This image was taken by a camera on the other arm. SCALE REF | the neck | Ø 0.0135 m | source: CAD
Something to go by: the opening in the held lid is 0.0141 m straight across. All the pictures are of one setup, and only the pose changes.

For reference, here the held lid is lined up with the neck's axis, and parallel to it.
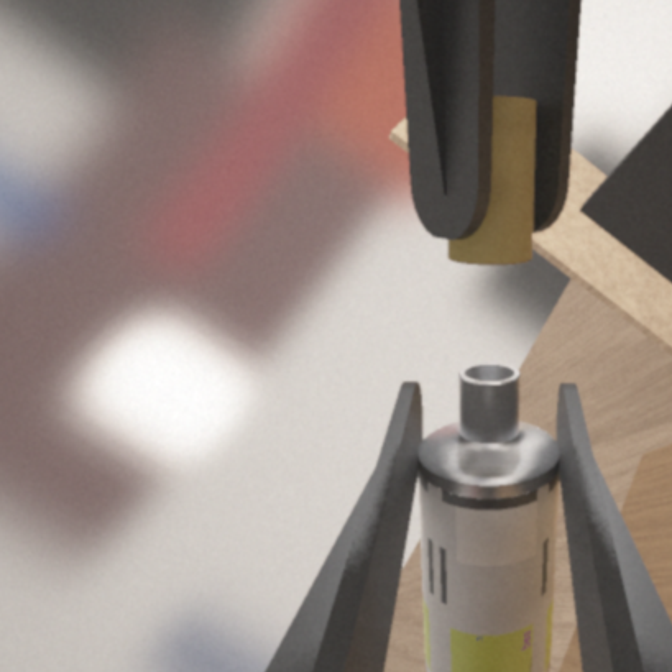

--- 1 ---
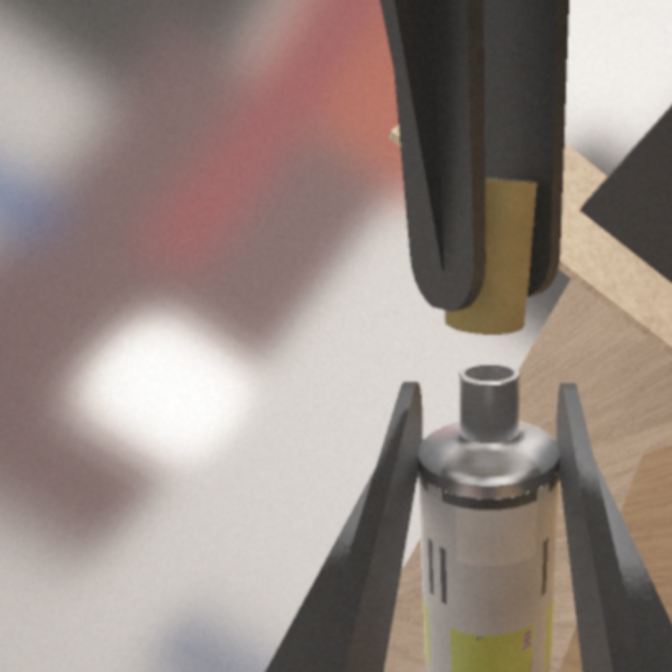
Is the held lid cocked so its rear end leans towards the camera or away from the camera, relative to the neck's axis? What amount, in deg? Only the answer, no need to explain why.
0°

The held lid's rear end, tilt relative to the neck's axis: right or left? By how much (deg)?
Right, 3°

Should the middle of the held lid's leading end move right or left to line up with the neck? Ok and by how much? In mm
Right, 1.1 mm

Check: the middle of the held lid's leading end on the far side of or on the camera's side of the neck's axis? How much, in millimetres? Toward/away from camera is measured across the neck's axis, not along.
Far side, 1.3 mm
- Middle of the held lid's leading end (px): (484, 323)
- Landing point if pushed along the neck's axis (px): (484, 370)

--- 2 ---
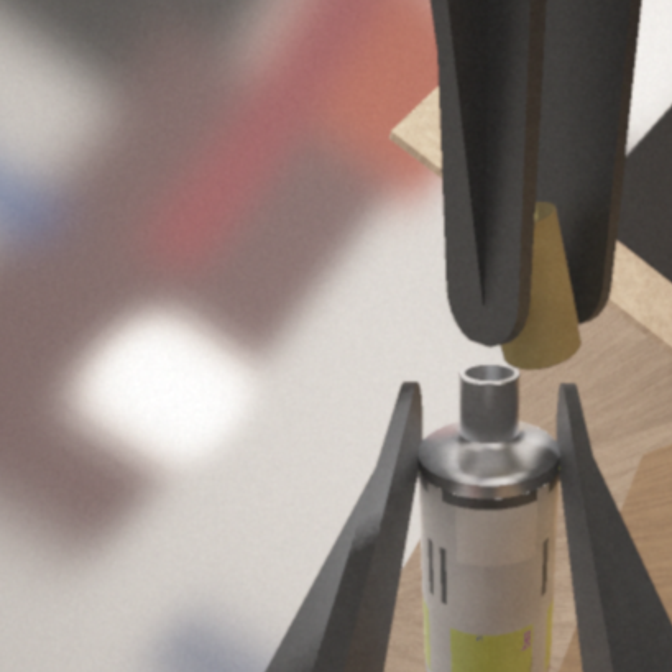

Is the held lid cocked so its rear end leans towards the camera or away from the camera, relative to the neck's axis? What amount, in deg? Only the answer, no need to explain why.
Towards, 11°

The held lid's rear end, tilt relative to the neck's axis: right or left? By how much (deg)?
Left, 14°

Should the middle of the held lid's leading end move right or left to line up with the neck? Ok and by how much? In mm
Left, 11.4 mm

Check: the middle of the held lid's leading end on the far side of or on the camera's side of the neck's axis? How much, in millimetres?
Far side, 1.2 mm
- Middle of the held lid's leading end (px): (542, 349)
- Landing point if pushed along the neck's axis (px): (541, 371)

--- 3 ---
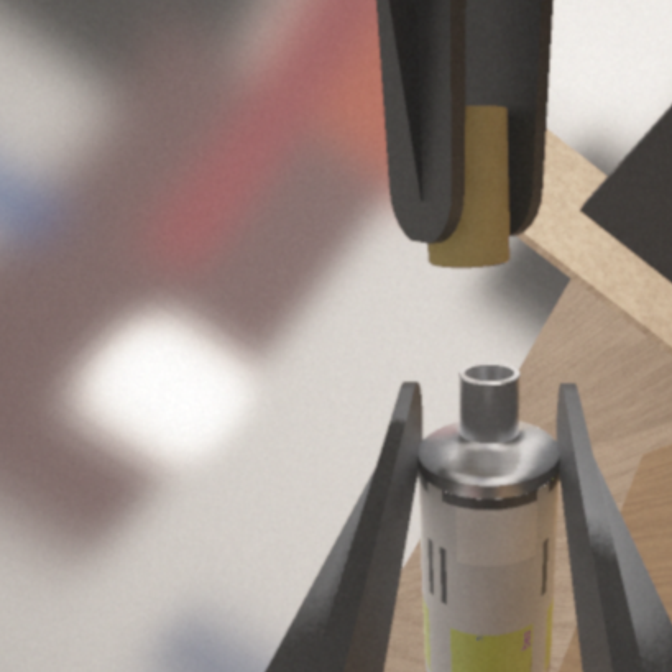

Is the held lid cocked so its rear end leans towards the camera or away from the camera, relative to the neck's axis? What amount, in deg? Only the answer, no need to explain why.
Towards, 1°

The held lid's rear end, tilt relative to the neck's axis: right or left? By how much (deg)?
Left, 2°

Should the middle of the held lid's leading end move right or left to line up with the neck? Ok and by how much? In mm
Right, 4.3 mm

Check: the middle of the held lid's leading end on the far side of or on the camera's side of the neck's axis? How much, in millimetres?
Far side, 4.2 mm
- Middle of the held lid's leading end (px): (469, 261)
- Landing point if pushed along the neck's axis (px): (470, 366)
